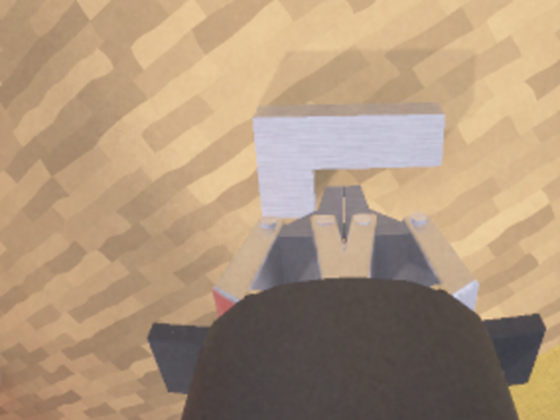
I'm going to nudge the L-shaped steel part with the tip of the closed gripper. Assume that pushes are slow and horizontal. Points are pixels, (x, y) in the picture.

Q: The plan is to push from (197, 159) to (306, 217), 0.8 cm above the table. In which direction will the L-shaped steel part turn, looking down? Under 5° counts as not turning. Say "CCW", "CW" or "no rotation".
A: CCW
